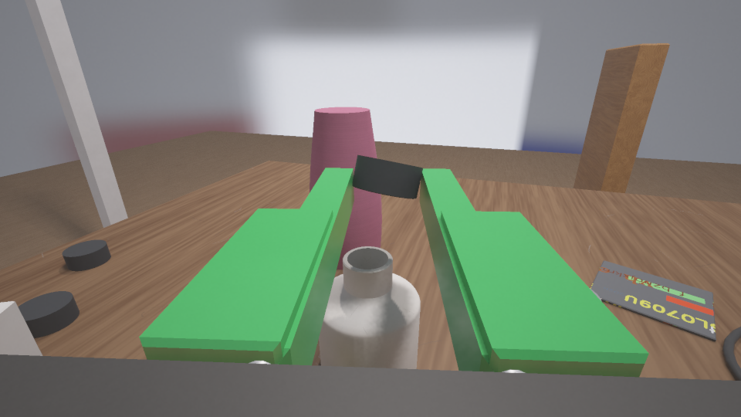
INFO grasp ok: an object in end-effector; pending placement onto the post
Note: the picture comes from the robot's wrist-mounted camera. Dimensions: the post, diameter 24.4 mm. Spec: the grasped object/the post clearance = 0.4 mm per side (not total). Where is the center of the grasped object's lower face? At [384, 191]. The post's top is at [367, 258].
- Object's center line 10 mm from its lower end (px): [388, 169]
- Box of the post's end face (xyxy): [343, 246, 391, 271]
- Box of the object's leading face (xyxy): [351, 184, 416, 199]
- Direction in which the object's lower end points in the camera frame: [-0.19, 0.97, 0.14]
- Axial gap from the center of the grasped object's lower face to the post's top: 34 mm
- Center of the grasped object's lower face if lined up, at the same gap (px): [367, 191]
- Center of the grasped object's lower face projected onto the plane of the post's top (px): [383, 258]

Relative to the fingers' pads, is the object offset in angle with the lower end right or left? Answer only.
Left

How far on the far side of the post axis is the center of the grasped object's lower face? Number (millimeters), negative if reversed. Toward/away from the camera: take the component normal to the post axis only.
0

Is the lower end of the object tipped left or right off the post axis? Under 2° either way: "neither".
Left

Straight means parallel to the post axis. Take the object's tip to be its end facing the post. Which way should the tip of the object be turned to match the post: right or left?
Right

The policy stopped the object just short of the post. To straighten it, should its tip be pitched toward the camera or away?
Its tip should be pitched away from the camera.

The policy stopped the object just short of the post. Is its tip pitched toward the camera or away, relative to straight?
Its tip is pitched toward the camera.
